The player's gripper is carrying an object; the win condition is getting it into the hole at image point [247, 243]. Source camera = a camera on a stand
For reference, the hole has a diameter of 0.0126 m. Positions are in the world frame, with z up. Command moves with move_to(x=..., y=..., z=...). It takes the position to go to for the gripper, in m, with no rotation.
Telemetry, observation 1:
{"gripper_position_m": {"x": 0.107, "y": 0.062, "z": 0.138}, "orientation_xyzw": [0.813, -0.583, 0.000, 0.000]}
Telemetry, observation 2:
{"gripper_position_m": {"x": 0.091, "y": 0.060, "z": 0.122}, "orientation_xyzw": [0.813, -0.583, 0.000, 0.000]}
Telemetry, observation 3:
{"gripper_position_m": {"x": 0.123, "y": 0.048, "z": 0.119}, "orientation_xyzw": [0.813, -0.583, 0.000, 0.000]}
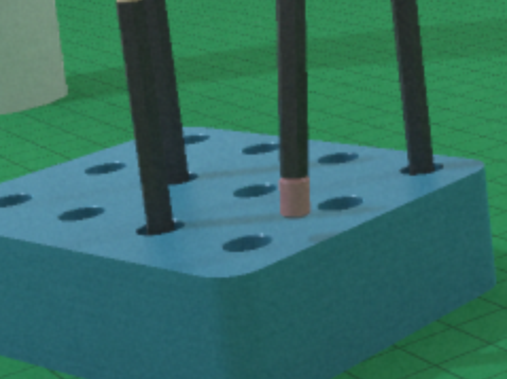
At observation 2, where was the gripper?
{"x": 0.091, "y": 0.060, "z": 0.122}

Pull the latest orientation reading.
[0.813, -0.583, 0.000, 0.000]

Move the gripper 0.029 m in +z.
move_to(x=0.123, y=0.048, z=0.148)
